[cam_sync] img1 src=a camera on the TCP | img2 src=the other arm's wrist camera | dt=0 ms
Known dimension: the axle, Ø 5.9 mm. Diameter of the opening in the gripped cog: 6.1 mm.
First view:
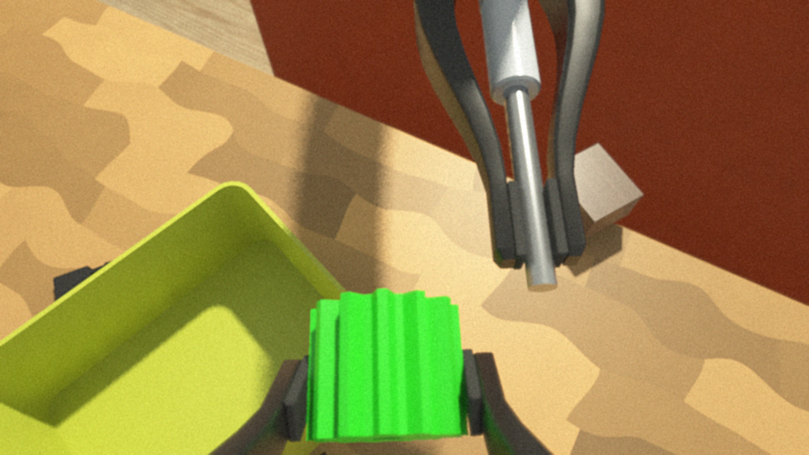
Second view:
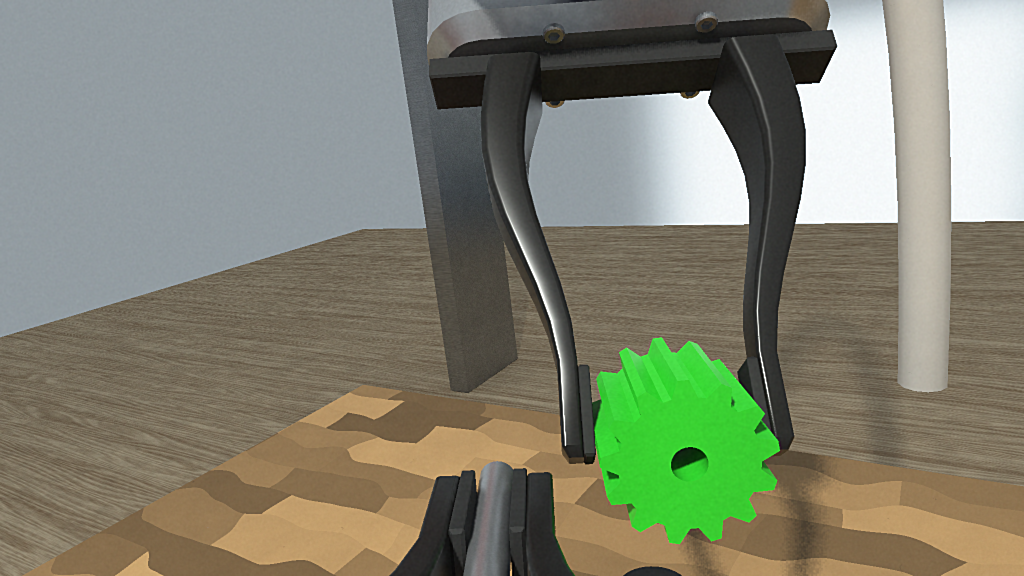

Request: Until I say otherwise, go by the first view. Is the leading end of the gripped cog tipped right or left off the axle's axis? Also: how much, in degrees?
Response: 0 degrees
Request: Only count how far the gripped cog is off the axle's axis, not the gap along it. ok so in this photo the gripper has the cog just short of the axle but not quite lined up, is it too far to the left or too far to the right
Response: too far to the left
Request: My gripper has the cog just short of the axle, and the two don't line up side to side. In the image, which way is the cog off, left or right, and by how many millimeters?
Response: Left, 31.4 mm
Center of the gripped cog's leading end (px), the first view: (385, 310)
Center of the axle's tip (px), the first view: (542, 288)
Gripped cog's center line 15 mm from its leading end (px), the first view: (386, 388)
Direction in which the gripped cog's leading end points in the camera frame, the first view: [-0.03, -0.91, 0.40]
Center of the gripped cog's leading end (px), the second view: (689, 464)
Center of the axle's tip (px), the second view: (497, 477)
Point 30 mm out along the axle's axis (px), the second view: (505, 407)
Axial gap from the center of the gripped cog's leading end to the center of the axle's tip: 3.0 mm
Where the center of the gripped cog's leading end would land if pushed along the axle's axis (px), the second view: (693, 472)
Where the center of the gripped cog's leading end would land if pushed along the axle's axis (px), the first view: (384, 296)
